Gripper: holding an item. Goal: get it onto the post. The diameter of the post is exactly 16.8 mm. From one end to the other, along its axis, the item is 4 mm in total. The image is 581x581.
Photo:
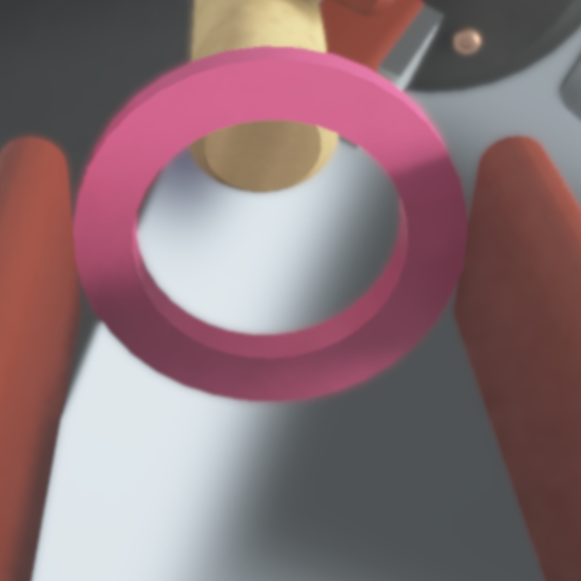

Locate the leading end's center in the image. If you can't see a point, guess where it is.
(268, 224)
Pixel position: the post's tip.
(263, 147)
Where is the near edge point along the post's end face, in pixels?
(260, 99)
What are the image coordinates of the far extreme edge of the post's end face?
(265, 191)
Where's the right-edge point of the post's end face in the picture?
(321, 144)
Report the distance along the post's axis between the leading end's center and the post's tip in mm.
10 mm
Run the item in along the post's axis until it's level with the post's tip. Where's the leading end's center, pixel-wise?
(264, 163)
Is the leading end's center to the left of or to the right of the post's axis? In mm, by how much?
0 mm
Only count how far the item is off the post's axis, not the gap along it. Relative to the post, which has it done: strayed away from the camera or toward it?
away
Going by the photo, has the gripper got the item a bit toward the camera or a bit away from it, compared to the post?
A bit away from the camera, 2 mm.
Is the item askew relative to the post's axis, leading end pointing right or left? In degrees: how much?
Left, 1°
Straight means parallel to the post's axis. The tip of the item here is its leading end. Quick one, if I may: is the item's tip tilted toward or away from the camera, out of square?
Away
